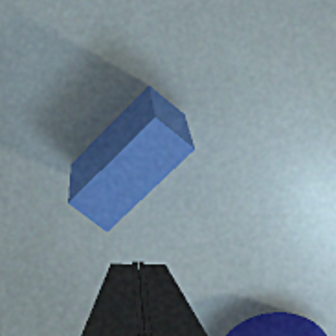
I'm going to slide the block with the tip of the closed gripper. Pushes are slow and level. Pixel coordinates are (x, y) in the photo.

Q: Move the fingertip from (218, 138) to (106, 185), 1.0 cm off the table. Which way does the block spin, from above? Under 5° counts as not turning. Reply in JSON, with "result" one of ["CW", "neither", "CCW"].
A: {"result": "CW"}
